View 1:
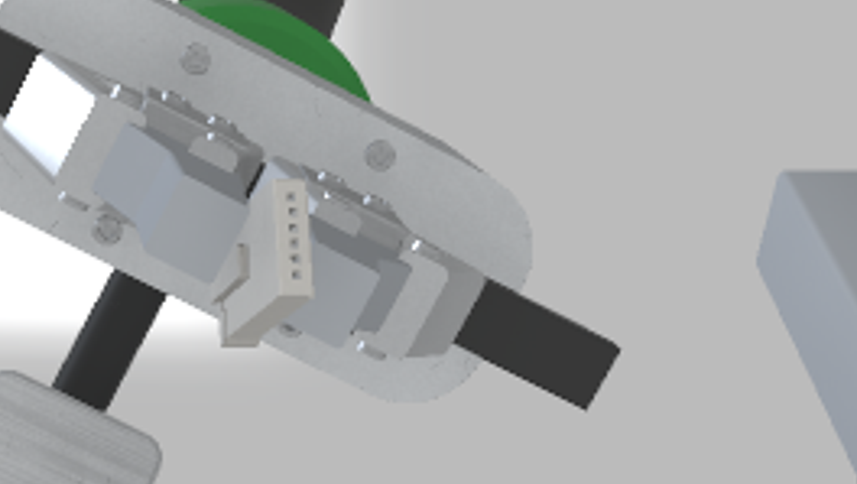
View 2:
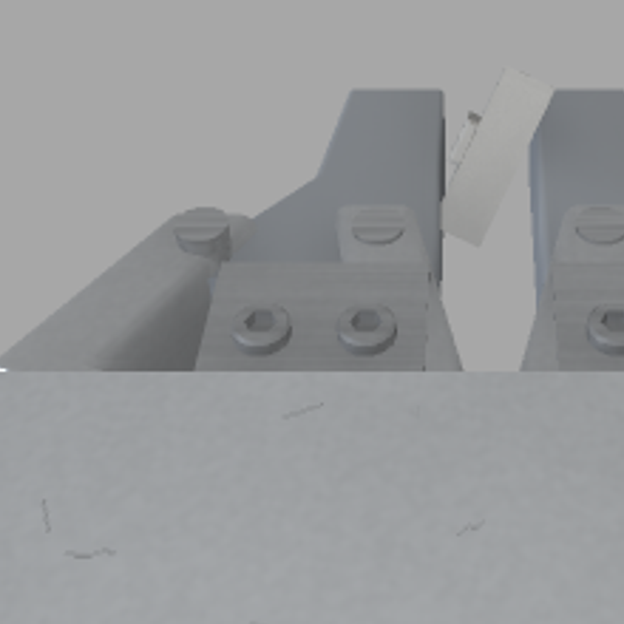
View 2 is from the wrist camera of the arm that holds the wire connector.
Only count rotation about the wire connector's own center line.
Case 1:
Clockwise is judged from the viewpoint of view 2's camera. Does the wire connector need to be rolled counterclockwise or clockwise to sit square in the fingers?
Counterclockwise
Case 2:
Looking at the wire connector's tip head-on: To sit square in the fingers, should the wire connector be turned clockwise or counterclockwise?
Clockwise
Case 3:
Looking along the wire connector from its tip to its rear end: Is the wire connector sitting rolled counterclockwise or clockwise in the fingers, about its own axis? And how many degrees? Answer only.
Counterclockwise, 25°
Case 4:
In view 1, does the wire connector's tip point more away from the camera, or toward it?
Toward
